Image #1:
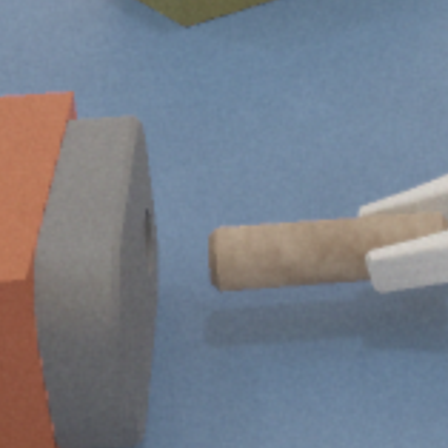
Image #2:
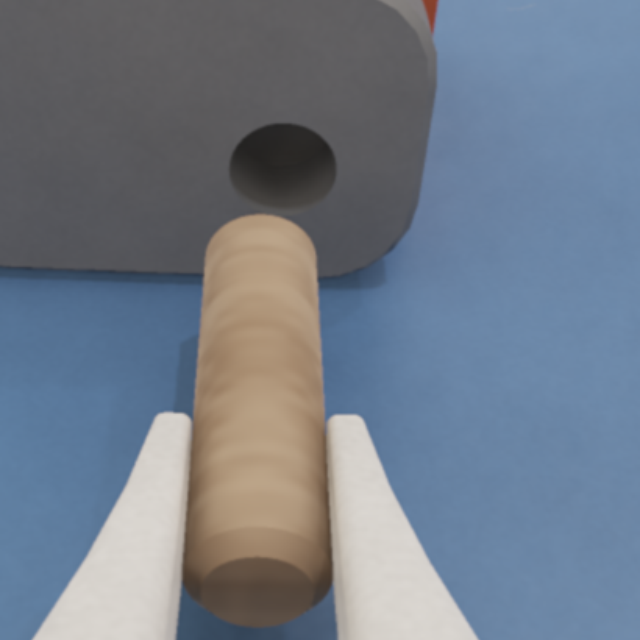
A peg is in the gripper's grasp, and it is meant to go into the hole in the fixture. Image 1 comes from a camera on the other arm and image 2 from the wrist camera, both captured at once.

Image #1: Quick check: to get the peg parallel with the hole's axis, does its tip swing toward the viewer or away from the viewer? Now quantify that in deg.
0.0 degrees
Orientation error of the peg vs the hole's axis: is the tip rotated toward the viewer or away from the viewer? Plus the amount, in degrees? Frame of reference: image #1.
0.0 degrees
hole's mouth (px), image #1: (148, 241)
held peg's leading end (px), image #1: (209, 260)
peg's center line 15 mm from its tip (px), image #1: (304, 253)
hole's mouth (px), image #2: (282, 170)
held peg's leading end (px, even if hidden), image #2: (260, 252)
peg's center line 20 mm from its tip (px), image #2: (259, 401)
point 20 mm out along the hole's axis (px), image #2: (285, 296)
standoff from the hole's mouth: 0.0095 m
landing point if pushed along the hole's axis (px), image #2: (261, 196)
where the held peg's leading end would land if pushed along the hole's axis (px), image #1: (150, 264)
